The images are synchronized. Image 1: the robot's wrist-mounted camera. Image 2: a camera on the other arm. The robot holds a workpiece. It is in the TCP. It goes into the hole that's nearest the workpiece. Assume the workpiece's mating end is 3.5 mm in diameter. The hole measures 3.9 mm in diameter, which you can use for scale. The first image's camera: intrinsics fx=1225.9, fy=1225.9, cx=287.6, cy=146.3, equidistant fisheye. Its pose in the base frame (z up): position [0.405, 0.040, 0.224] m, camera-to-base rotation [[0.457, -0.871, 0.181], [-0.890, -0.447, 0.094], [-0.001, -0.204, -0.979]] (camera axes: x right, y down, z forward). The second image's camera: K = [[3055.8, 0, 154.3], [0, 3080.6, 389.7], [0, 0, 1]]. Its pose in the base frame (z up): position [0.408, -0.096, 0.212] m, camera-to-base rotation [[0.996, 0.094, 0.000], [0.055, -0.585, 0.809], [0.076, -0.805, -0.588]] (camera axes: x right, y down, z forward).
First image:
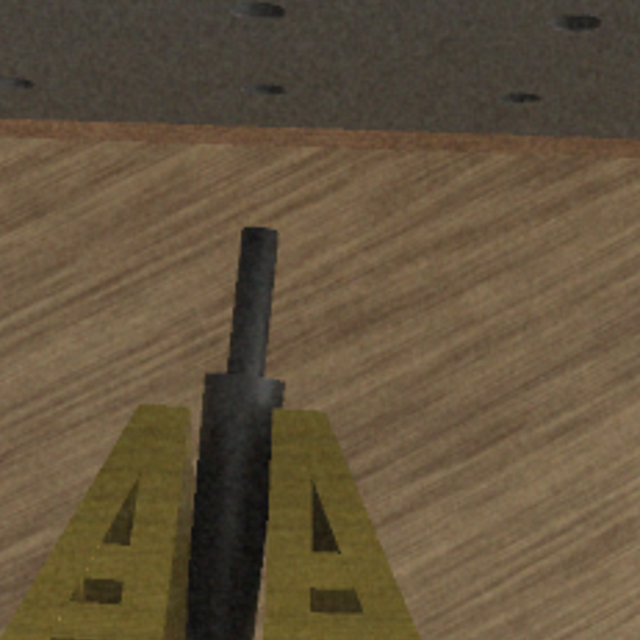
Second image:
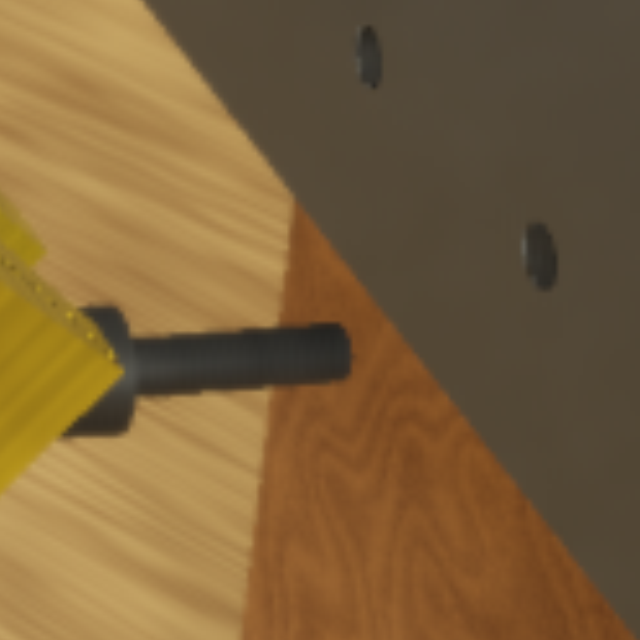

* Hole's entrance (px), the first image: (264, 90)
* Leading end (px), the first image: (260, 230)
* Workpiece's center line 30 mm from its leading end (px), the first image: (226, 552)
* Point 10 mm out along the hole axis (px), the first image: (259, 197)
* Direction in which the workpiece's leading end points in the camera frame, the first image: [0.10, -0.96, 0.27]
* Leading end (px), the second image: (340, 352)
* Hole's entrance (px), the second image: (539, 256)
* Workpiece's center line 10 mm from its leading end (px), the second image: (179, 364)
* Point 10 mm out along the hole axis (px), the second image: (386, 282)
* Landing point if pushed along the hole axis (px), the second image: (529, 318)
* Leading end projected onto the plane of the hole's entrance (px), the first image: (265, 101)

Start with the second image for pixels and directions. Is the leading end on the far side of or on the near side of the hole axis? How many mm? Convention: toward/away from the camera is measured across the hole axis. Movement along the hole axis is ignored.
Far side, 2.7 mm

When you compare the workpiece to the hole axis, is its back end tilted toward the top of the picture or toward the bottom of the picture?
Up

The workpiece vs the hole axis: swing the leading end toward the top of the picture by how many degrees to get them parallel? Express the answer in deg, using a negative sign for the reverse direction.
5

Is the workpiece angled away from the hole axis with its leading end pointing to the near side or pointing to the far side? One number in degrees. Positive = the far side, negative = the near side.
-1
